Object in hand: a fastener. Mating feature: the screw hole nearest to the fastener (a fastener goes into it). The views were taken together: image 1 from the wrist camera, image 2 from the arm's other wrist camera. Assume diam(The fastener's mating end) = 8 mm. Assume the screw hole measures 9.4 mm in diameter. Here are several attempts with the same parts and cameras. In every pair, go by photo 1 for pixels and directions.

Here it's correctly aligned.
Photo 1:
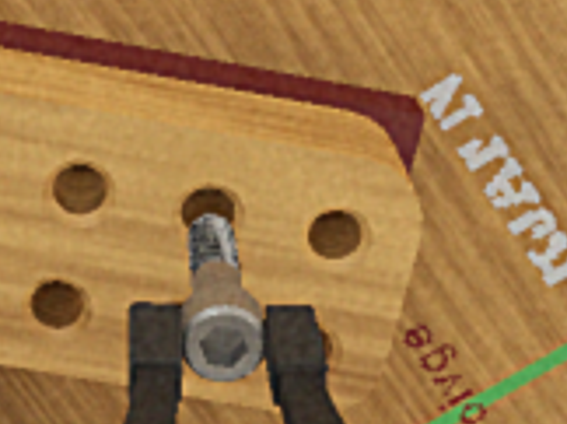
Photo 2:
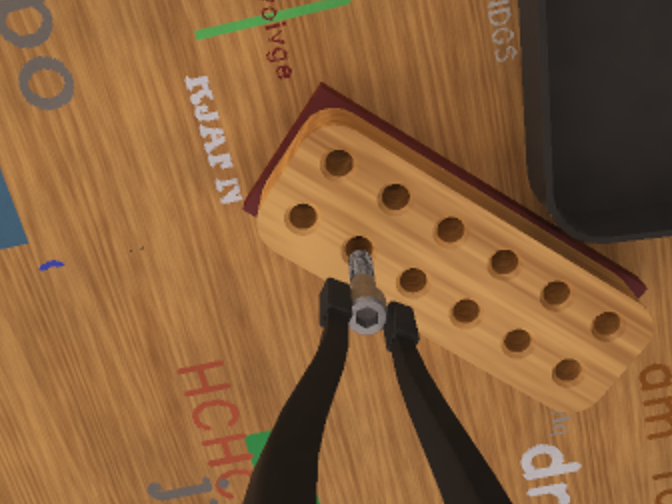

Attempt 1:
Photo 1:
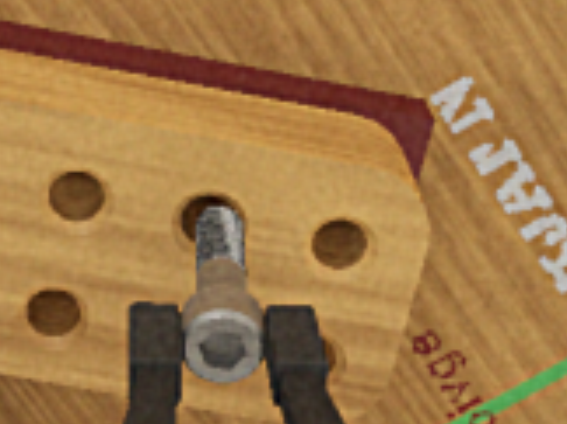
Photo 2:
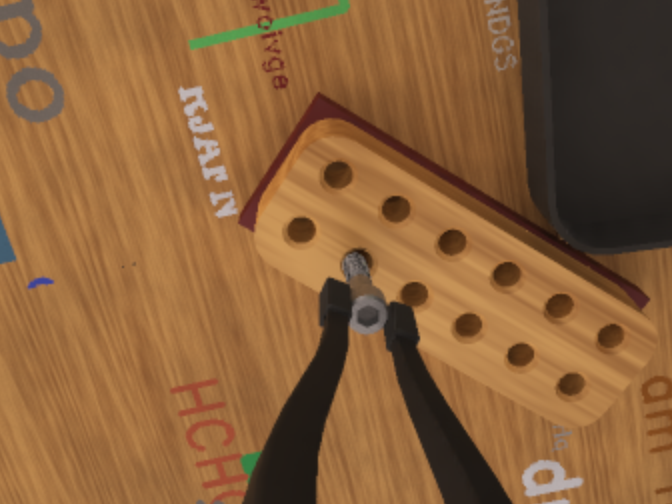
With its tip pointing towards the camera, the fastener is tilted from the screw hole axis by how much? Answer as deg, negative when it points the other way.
2
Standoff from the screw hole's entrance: 0.3 mm

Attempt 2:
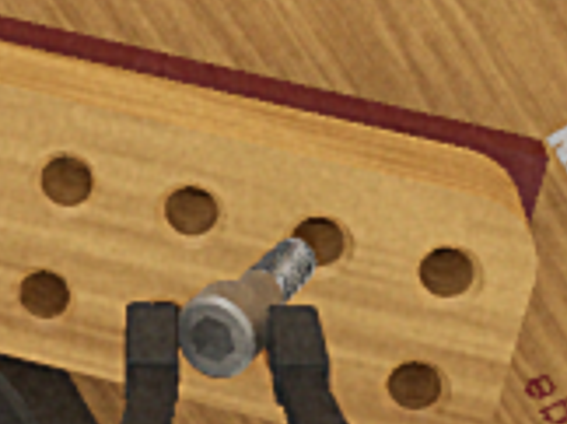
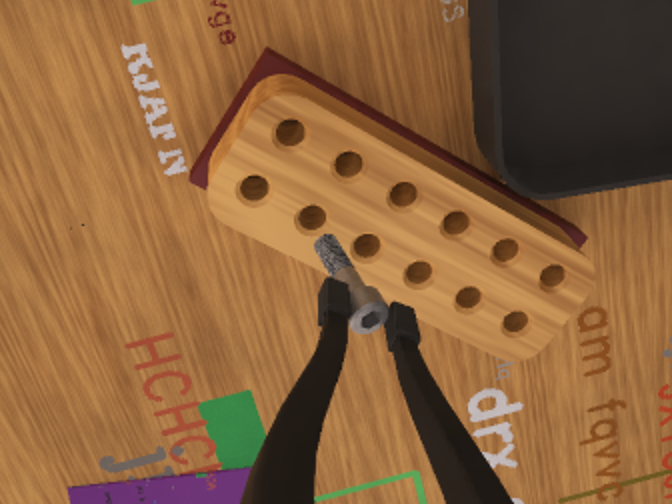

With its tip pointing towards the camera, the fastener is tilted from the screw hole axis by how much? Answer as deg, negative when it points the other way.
-5
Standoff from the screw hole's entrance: 10.0 mm
